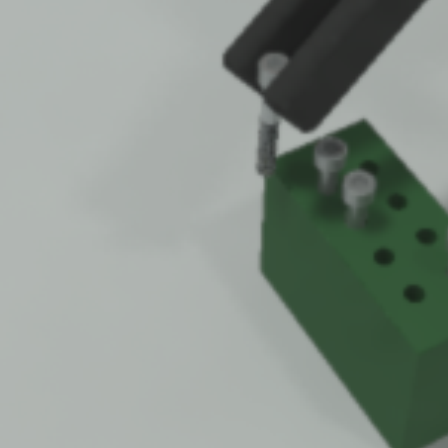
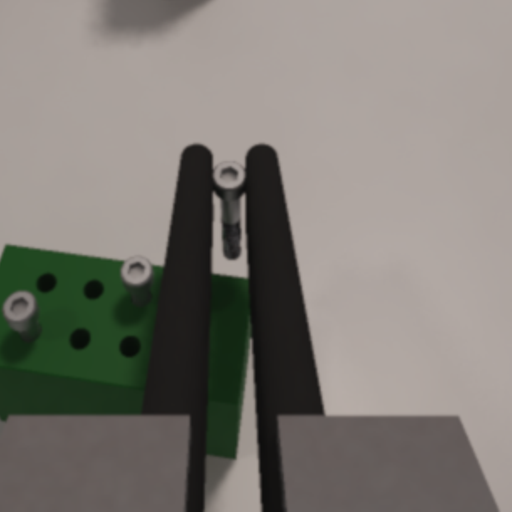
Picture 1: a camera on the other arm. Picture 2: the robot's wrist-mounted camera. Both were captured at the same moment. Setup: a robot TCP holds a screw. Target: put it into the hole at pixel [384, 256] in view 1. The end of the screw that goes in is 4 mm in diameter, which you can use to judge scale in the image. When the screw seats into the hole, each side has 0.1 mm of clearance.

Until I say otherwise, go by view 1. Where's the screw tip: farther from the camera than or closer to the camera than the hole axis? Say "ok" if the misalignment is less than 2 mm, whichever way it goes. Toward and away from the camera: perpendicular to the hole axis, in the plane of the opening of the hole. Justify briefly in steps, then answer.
View 1: lower end at (265, 169), hole at (384, 256)
View 2: lower end at (232, 251), hole at (93, 289)
Let g be the gap along the axis, d the offset away from view 1's camera, and s the offset to the right in view 1
s ≈ -24.7 mm
In view 1 it looks 13.2 mm out along the axis: 0.62 g + 0.78 d + 0.05 s = 13.2
In view 2 it looks -2.5 mm out along the axis: 0.43 g - 0.83 d - 0.35 s = -2.5
Solving: g = 3.9 mm, d = 15.4 mm
Answer: Farther
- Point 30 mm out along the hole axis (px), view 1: (398, 152)
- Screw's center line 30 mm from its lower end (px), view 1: (275, 64)
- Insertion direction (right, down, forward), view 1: [-0.01, 0.72, 0.69]
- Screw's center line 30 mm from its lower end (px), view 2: (229, 175)
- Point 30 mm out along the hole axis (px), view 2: (72, 215)
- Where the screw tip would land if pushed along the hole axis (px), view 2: (232, 260)
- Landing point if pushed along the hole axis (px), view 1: (264, 182)
